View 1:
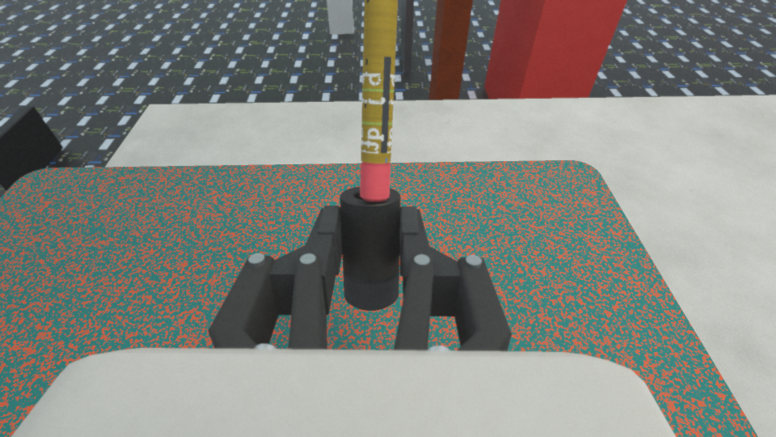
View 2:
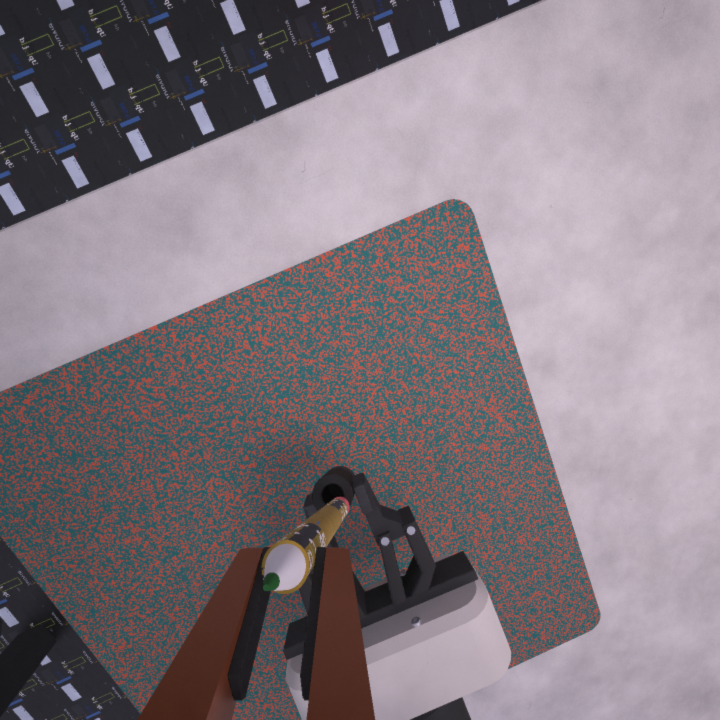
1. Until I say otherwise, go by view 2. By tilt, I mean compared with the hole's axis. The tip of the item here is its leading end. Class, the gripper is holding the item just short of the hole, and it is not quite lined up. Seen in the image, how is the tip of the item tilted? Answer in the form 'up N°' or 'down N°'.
down 6°
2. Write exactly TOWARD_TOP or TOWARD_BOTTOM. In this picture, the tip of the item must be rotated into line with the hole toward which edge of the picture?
TOWARD_TOP
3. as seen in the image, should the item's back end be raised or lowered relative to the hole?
it should be lowered.
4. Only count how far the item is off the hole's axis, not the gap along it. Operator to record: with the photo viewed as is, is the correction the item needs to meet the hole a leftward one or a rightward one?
Leftward
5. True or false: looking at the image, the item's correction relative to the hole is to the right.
False
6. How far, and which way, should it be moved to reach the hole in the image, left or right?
4.1 mm left
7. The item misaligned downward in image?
Yes
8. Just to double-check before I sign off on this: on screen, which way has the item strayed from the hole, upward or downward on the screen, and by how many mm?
Downward, 5.5 mm
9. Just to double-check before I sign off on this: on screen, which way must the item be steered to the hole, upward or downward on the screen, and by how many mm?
Upward, 5.5 mm
